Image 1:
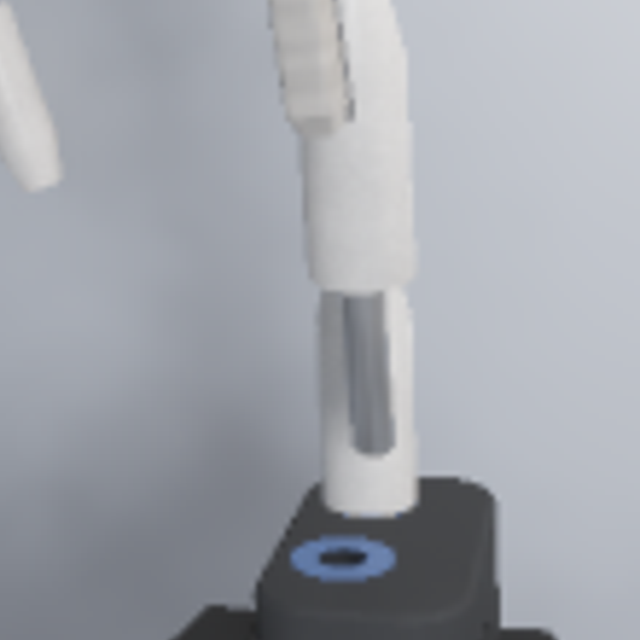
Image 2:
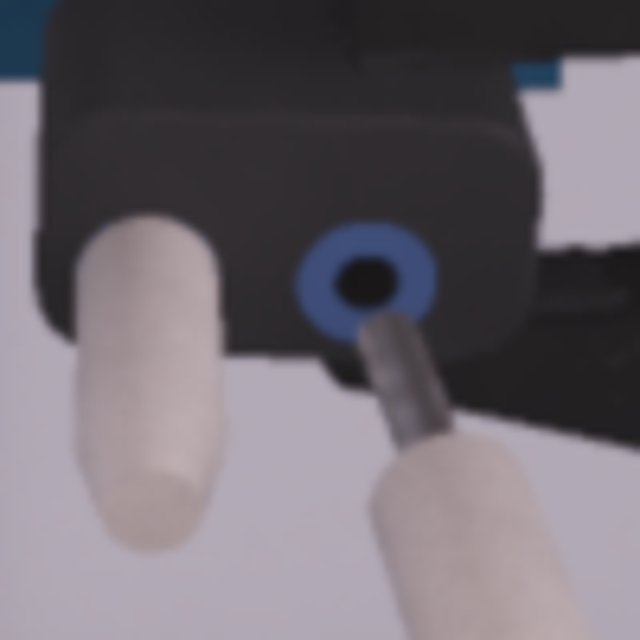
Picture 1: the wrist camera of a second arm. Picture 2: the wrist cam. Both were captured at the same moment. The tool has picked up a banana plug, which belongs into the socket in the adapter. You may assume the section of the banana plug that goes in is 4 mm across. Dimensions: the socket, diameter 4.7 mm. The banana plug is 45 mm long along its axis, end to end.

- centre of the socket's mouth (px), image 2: (366, 283)
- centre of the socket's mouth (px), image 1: (342, 558)

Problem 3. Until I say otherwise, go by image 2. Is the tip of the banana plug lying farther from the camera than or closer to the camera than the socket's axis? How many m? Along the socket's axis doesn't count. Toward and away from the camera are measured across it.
closer, 0.0033 m

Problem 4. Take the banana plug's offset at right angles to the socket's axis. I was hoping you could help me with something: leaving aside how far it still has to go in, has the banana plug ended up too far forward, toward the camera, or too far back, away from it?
forward
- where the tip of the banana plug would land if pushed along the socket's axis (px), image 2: (369, 240)
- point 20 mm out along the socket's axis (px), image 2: (394, 449)
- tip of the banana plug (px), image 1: (374, 450)
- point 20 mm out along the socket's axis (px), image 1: (334, 364)
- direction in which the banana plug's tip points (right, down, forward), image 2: [-0.08, -0.54, 0.84]
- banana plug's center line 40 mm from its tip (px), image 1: (349, 35)
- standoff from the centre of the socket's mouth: 0.0116 m
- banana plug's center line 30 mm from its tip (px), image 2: (495, 630)

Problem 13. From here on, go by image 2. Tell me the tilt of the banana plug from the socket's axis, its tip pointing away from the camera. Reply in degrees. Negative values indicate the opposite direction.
-2

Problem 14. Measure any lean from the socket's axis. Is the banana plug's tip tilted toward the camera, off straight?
Yes.

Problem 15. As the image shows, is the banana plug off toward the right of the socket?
Yes

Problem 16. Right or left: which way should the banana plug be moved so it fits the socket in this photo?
left

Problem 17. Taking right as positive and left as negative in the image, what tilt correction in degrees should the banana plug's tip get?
6°

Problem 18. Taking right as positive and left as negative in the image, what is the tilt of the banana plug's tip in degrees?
-6°
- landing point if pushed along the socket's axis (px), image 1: (379, 560)
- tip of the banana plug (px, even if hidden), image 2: (385, 331)

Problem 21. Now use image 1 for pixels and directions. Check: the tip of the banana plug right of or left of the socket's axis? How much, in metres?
right, 0.0034 m

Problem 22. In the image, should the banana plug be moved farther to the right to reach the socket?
No
